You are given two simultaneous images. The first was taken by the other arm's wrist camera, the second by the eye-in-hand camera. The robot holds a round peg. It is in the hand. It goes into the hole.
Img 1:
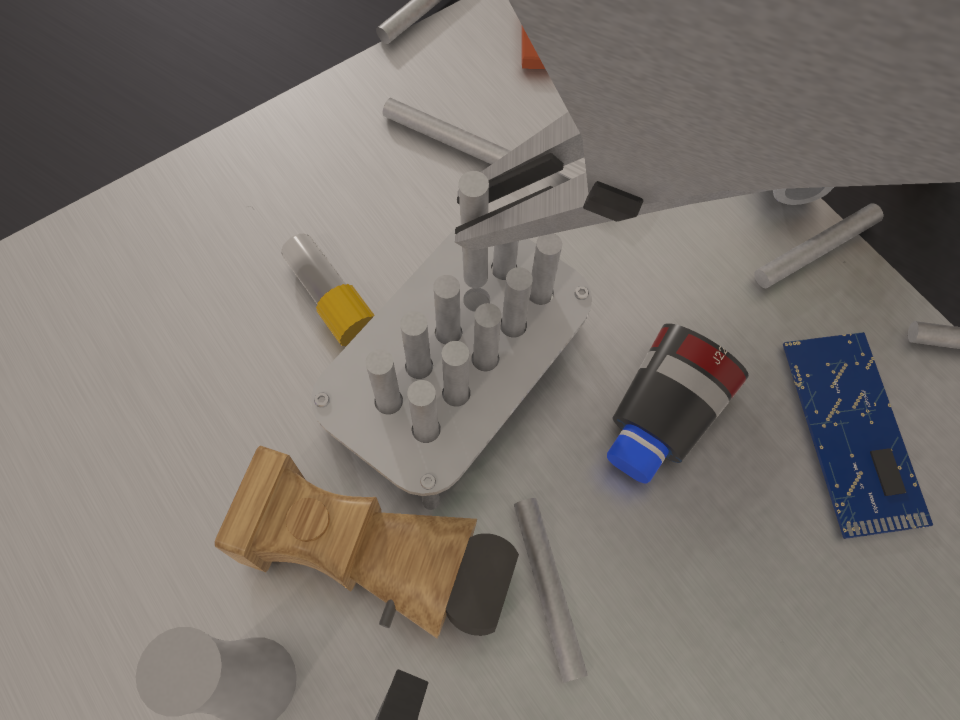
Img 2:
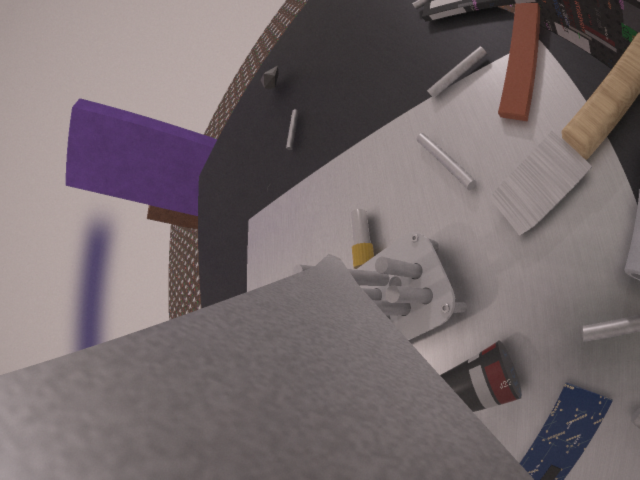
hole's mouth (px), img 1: x=476, y=299
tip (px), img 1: x=475, y=277
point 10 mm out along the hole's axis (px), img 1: x=477, y=283
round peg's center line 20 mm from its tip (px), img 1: x=475, y=243
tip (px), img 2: x=383, y=278
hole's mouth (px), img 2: x=395, y=284
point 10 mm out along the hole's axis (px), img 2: x=383, y=282
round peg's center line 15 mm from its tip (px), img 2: x=361, y=277
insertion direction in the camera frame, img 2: [0.76, 0.18, 0.62]
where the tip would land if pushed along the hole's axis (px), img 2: x=395, y=280
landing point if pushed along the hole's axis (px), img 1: x=475, y=294
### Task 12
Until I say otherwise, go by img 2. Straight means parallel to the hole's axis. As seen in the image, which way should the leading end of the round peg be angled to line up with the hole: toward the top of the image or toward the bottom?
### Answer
bottom
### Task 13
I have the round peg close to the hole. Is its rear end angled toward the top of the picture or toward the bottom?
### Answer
Bottom
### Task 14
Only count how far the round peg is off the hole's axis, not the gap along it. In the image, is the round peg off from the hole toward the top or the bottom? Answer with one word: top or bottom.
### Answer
top
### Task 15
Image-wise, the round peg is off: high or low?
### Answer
High
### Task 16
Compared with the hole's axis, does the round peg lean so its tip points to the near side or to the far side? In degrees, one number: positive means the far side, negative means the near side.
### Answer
-2
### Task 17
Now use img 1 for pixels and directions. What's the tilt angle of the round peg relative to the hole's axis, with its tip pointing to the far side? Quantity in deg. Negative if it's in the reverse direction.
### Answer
4
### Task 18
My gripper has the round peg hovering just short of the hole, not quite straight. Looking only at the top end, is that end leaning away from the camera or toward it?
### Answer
Toward the camera.
